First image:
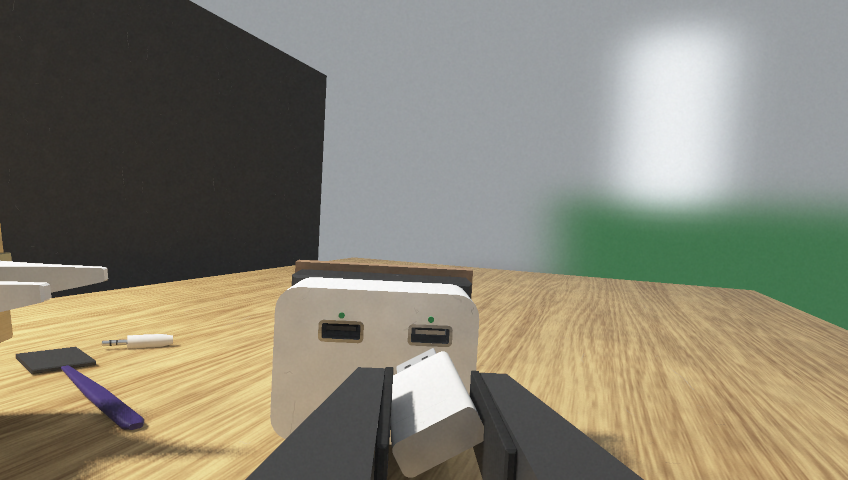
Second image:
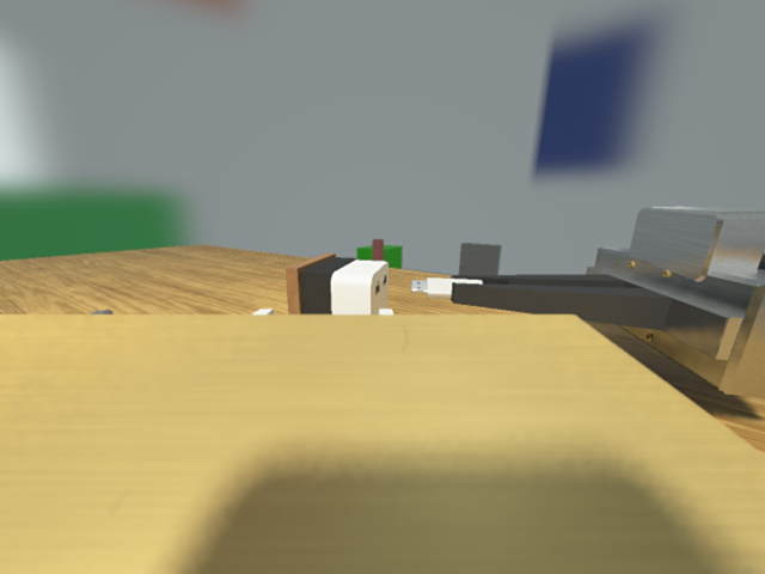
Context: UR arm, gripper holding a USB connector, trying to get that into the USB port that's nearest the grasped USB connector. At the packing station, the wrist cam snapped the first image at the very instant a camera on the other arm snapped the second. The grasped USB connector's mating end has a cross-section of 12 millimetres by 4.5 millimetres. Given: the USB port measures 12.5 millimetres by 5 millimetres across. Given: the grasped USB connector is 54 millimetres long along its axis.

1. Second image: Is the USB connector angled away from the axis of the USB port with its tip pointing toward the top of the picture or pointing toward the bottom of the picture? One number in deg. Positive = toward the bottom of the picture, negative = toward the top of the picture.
+1

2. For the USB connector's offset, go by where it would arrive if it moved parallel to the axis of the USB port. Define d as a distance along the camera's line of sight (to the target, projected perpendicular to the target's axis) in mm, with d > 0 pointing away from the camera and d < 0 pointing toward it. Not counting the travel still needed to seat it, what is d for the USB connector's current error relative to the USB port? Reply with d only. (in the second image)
-3

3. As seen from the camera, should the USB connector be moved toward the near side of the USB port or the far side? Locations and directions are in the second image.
far

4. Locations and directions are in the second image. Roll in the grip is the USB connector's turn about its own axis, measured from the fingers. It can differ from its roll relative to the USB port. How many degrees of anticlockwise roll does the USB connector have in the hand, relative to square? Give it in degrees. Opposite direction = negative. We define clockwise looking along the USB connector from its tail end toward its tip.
+29

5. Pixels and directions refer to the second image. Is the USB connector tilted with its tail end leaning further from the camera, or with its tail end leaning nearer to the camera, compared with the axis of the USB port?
further

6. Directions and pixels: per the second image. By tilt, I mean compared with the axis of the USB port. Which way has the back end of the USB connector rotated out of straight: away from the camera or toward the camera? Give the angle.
Away from the camera, 3°

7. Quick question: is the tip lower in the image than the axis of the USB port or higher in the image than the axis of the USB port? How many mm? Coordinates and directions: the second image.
lower, 4 mm

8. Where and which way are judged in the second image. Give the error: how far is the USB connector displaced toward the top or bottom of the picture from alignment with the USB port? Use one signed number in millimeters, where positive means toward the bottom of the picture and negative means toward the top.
+4 mm

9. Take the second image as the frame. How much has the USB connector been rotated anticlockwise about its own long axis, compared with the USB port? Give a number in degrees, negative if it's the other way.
+29
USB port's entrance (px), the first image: (430, 335)
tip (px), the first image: (418, 363)
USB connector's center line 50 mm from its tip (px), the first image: (437, 433)
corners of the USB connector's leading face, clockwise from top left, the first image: (395, 366), (433, 347), (440, 361), (402, 380)
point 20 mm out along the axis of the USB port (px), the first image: (433, 350)
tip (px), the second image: (411, 287)
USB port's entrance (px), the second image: (384, 280)
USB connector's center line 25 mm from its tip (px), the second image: (443, 288)
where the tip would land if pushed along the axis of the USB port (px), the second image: (383, 285)
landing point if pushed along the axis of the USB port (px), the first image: (416, 345)
